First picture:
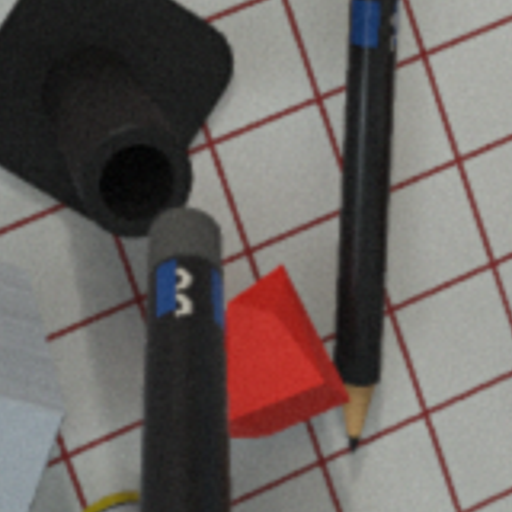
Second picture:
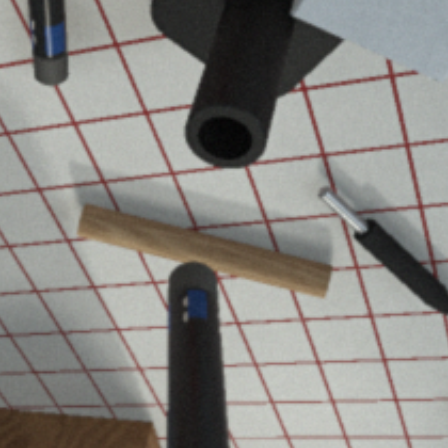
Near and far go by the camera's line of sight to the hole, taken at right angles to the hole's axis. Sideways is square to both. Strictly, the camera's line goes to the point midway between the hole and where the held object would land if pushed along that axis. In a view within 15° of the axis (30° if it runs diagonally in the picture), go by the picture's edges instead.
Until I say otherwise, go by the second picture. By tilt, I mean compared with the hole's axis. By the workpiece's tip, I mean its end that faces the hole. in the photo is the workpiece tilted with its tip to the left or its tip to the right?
left

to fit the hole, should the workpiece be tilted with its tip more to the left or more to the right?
right

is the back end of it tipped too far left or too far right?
right

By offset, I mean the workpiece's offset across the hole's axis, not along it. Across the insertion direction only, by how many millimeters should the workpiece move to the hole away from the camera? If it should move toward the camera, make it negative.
-5 mm

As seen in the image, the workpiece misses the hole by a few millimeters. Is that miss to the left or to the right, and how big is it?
To the right, 1 mm

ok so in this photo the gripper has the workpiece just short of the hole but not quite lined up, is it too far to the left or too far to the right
too far to the right

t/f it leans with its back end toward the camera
true
